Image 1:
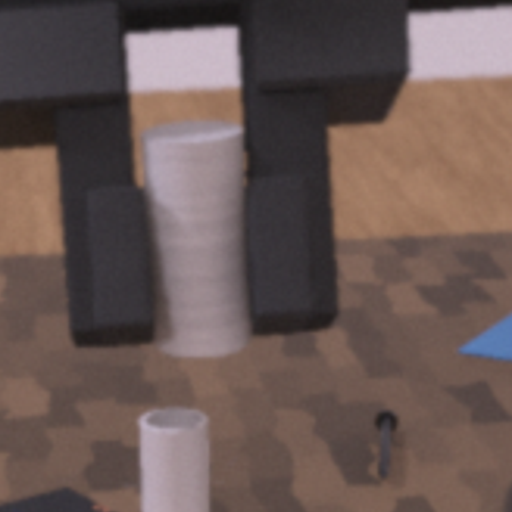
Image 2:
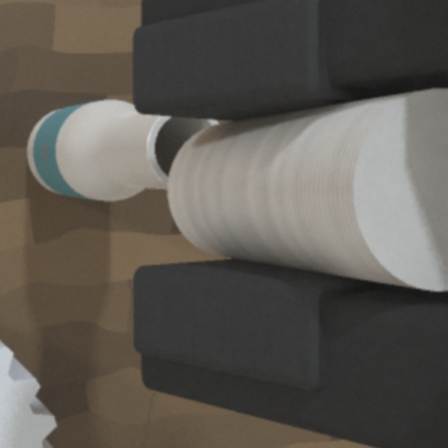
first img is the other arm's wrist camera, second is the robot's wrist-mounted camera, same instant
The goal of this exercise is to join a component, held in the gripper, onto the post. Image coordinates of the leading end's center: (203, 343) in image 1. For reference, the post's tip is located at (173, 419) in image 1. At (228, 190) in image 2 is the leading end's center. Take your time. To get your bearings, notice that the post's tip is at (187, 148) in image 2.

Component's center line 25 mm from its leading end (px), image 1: (193, 166)
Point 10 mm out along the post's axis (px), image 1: (172, 353)
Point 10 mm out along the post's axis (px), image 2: (229, 146)
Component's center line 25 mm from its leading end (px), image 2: (395, 189)
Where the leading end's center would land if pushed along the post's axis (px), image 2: (180, 186)
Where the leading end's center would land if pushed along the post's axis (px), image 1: (204, 420)
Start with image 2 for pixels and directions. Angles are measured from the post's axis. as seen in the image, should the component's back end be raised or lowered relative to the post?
it should be lowered.
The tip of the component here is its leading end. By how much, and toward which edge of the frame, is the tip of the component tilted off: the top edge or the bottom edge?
2° toward the bottom edge
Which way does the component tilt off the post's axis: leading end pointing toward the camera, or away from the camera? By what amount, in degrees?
0°
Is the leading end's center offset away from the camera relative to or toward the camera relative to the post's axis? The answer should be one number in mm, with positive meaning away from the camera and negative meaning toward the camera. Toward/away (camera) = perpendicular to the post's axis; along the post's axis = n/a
-0.8
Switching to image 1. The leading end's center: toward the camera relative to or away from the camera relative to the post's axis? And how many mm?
Toward, 0.7 mm
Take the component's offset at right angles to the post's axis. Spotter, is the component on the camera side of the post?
Yes
